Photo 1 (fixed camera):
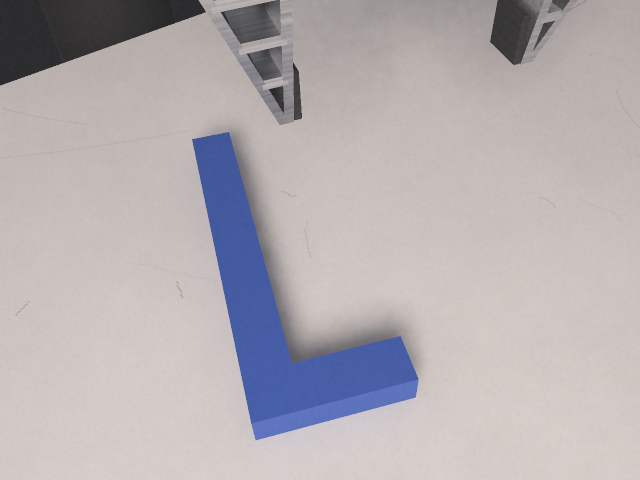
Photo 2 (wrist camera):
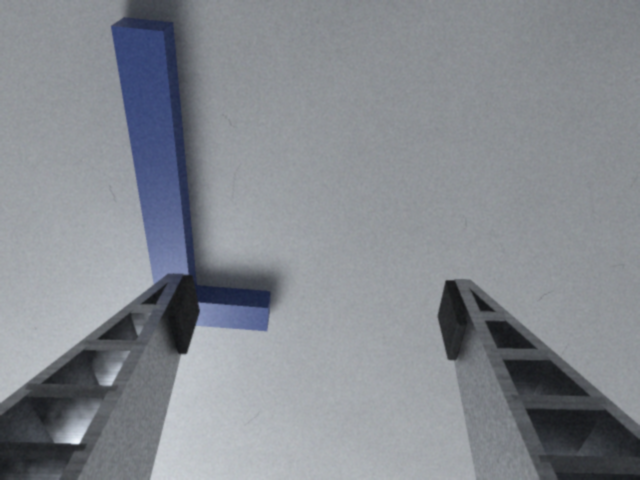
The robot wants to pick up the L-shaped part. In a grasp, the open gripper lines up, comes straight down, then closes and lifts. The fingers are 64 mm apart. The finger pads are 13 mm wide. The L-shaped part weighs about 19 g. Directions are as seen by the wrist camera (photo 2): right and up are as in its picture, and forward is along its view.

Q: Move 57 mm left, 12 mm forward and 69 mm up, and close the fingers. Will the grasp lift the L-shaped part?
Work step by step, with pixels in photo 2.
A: Open fingertips: (10, 49) and (231, 52)
Their height above the table: 5 mm
Way in: clear.
The fingers overlap it by 5 mm from their tips.
Width at the pads: 13 mm
Once gripped, the pads press on it head-on.
Weight: about 19 g
Center of mass: (181, 226), 63 mm horizontally from the middle of where it's gripped
The pads can hold that.
Answer: Yes

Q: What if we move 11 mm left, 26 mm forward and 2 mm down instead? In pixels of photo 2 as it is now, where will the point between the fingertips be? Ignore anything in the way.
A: (284, 291)

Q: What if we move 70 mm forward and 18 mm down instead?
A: (319, 320)

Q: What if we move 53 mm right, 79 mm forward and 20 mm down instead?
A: (442, 319)
